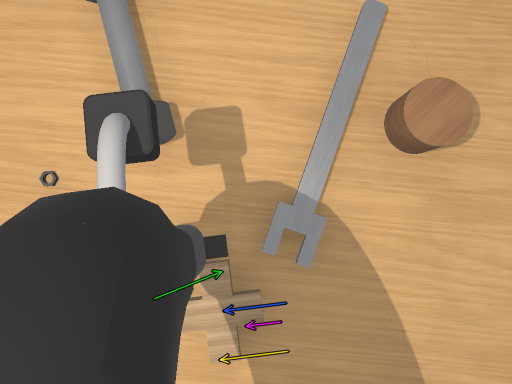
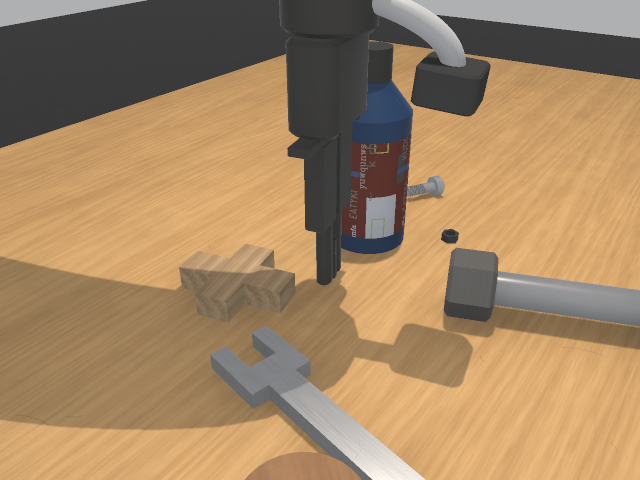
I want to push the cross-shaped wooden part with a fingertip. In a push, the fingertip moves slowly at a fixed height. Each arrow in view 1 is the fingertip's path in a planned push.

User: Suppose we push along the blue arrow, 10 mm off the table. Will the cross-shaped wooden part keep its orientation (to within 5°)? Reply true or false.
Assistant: true
